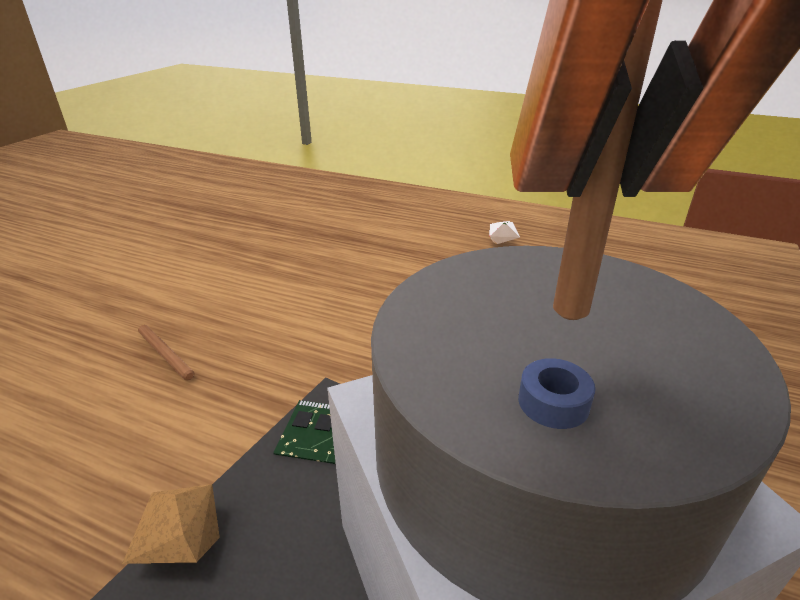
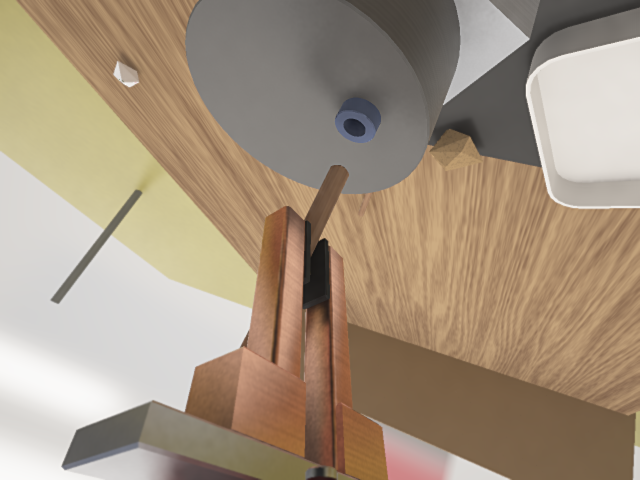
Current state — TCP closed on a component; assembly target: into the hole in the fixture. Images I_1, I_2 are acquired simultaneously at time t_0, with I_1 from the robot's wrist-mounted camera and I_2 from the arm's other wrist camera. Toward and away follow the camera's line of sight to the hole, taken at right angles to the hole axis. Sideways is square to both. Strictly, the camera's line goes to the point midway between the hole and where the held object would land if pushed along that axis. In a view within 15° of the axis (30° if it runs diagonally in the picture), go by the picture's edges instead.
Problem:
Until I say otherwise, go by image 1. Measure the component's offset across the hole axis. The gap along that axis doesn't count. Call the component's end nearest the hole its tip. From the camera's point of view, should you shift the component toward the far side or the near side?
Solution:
The far side

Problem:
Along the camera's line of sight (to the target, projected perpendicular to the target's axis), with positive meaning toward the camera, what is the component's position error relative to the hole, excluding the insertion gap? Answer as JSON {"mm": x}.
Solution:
{"mm": 2.5}
